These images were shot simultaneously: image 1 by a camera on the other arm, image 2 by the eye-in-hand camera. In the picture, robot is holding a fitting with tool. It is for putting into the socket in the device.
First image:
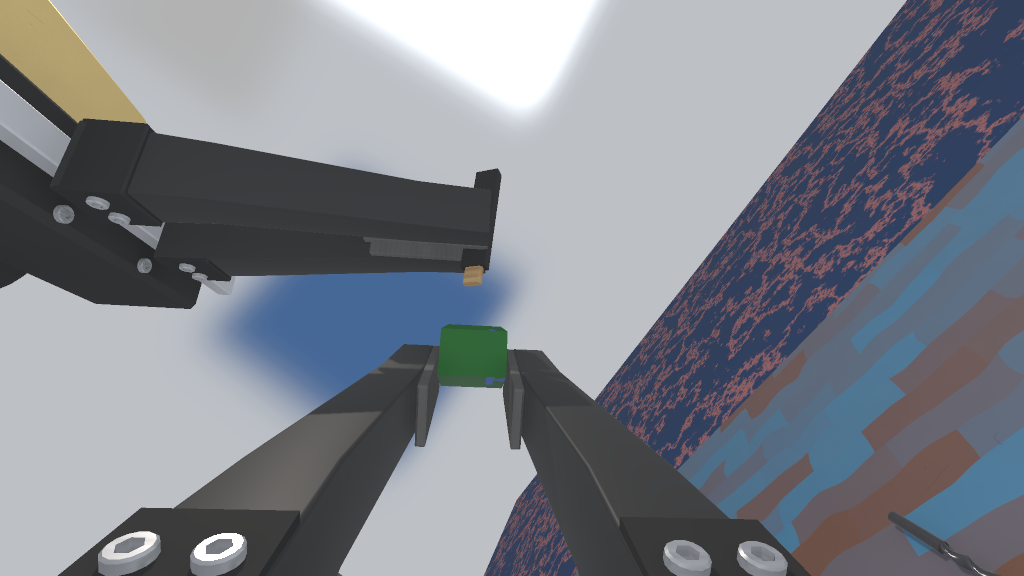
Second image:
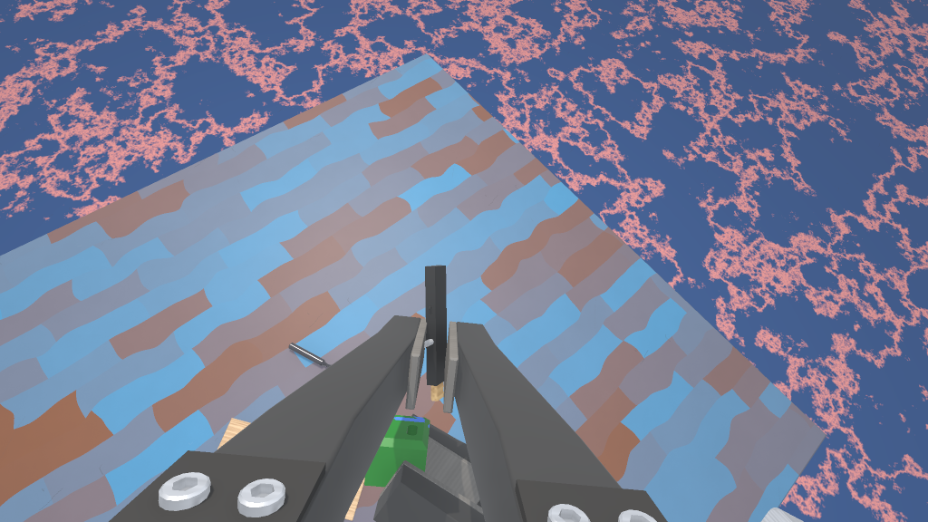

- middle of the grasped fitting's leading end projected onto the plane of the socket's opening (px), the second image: (433, 431)
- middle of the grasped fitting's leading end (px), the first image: (471, 284)
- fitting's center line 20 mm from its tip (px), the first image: (480, 231)
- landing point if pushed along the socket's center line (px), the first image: (469, 321)
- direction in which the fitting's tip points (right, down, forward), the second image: [0.01, 1.00, 0.03]
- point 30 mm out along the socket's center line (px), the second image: (421, 345)
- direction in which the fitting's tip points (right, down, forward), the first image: [-0.09, 0.87, -0.48]
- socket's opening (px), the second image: (412, 430)
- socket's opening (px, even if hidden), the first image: (469, 328)
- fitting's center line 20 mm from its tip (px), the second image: (436, 340)
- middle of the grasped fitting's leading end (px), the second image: (437, 398)
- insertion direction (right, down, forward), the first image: [-0.02, 0.93, -0.37]
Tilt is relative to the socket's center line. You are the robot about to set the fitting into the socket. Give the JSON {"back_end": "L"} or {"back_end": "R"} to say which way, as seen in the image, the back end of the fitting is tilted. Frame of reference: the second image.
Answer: {"back_end": "L"}
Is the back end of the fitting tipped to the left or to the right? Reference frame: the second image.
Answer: left
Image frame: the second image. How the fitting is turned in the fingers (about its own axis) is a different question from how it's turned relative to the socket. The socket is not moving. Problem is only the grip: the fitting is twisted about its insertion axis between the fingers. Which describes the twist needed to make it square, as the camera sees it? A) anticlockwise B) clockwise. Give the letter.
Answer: A
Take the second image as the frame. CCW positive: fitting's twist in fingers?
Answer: -26°
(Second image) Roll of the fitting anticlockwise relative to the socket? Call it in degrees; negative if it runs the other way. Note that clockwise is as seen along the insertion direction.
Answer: -25
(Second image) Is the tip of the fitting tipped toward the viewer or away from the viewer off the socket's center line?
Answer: toward
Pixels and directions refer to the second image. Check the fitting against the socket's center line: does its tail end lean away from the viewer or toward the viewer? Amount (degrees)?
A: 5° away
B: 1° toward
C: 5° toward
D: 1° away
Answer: A
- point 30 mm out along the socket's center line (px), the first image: (474, 243)
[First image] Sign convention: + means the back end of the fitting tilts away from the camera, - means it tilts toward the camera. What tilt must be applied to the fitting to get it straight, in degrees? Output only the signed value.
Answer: -7
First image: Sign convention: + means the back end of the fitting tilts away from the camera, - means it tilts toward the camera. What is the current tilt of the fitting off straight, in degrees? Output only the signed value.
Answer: +7
